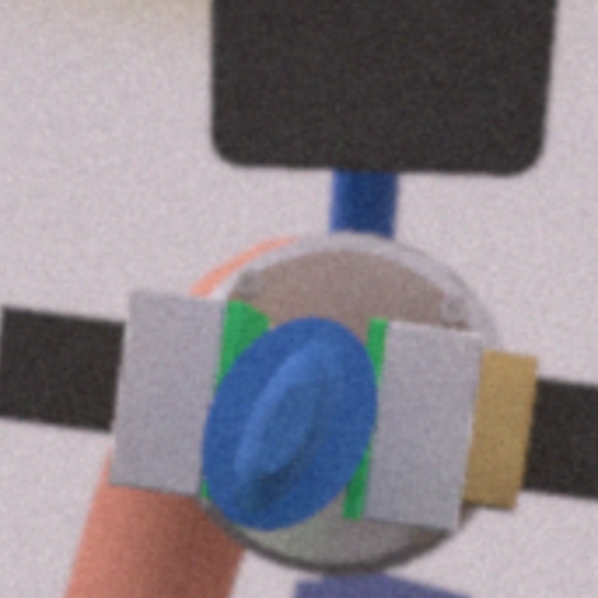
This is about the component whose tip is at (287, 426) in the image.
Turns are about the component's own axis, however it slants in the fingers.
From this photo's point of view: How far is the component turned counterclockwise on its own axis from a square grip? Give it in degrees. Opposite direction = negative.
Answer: -19

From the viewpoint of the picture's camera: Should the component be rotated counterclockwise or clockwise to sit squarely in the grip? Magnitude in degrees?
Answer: counterclockwise, 19°

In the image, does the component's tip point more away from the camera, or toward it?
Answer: toward

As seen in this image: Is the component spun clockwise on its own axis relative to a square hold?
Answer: yes

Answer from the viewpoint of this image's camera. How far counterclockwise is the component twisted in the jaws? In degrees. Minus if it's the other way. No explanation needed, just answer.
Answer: -19
